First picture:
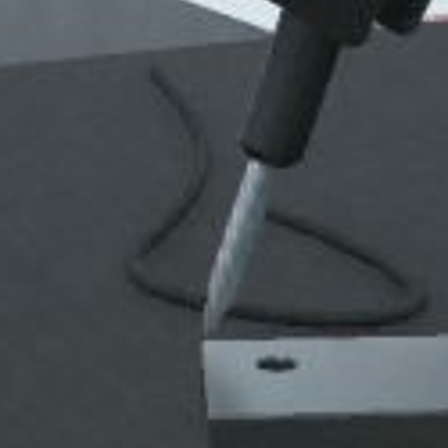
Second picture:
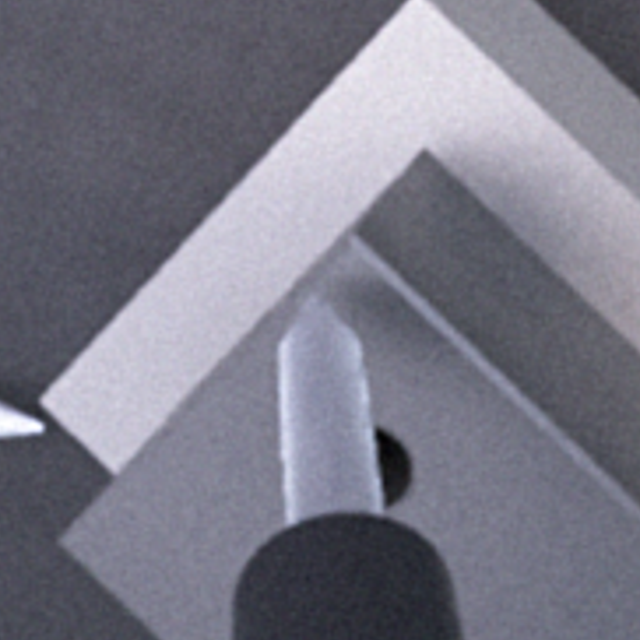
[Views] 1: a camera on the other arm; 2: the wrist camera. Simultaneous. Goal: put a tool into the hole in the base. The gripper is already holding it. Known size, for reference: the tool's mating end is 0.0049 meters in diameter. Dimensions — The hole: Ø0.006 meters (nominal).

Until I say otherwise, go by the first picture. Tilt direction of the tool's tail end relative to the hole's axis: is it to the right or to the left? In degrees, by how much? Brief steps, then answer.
Leading end at (208, 333)
30 mm back along its center line: (267, 157)
If it were straight, that would be at (206, 151)
The difference has a component of 60.8 px to the right
At about 6.47 px/mm, that's 60.8 / 6.47 = 9.4 mm
Its tail end leans asin(9.4 / 30) = 18° that way, so its leading end points to the left
Answer: Right, 18 degrees
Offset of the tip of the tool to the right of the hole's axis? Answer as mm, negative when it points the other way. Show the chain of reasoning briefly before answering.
Leading end at (208, 333), hole at (276, 363)
Gap along the axis ≈ 2.5 mm
Pushed straight in, it lands at (208, 348)
Its miss has a component of 68.7 px to the left
Scale that way ≈ 6.29 px/mm
Offset = 68.7 / 6.29 = 10.9 mm
Answer: -10.9
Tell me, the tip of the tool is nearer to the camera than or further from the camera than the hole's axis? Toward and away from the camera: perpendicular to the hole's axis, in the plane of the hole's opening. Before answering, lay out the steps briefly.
The first picture: leading end at (208, 333), hole at (276, 363)
The second picture: leading end at (314, 299), hole at (366, 471)
Let g be the gap along the axis, d the offset away from the first picture's camera, and s the offset to the right in the first picture
s ≈ -10.9 mm
In the first picture it looks 4.7 mm out along the axis: 0.93 g + 0.37 d + 0.01 s = 4.7
In the second picture it looks -7.8 mm out along the axis: 0.43 g - 0.85 d + 0.31 s = -7.8
Solving: g = 2.6 mm, d = 6.5 mm
Answer: Further
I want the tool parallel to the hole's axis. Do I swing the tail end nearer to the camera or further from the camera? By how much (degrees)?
Nearer, 5 degrees
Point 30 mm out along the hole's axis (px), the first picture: (278, 178)
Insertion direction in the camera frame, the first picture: [0.01, 0.93, 0.37]
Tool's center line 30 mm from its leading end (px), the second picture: (342, 588)
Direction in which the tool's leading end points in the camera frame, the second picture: [-0.08, -0.32, 0.94]
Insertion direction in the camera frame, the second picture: [0.19, -0.15, 0.97]
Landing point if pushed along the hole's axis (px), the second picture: (323, 287)
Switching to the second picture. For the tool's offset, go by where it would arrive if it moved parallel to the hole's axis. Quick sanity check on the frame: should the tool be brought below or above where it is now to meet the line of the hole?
Below
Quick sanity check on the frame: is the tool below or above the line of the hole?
Above
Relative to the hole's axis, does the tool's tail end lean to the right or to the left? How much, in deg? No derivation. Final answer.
Right, 16 degrees
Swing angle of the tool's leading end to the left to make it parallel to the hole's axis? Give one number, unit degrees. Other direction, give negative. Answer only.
-16
